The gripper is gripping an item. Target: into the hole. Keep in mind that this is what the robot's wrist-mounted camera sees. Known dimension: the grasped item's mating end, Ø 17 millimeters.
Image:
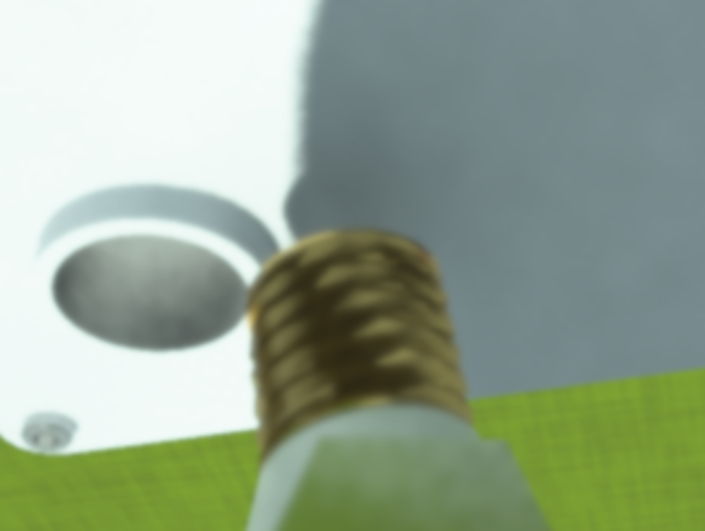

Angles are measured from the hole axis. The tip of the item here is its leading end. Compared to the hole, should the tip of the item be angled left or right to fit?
Right.

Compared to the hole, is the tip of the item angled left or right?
Left.

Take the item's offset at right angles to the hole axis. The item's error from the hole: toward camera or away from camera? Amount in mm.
Toward camera, 9.0 mm.

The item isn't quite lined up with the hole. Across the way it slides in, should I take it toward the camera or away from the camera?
away

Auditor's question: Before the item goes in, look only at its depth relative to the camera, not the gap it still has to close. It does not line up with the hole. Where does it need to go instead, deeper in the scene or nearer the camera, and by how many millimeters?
Deeper in the scene, 9.0 mm

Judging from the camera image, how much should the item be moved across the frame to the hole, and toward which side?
16.4 mm toward the left

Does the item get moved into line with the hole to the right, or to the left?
left

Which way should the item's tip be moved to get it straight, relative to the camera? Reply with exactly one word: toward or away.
toward

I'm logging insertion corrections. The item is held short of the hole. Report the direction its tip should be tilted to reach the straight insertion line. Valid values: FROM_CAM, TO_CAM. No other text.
TO_CAM
